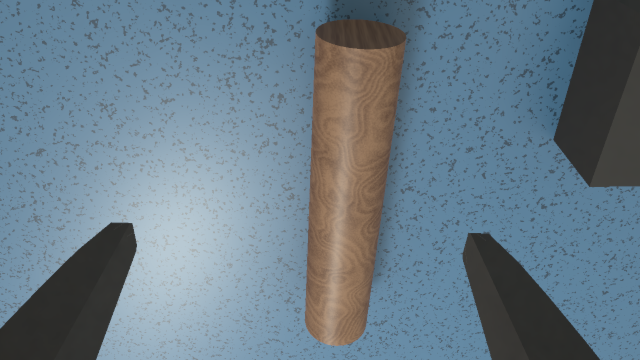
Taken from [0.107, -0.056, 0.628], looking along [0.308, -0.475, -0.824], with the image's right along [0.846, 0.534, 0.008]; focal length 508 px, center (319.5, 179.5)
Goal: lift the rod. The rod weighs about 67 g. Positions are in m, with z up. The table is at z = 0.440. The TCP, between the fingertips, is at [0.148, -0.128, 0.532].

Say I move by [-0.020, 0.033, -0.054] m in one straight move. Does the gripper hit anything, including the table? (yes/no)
no

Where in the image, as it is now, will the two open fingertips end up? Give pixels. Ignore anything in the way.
[165, 10] and [445, 22]
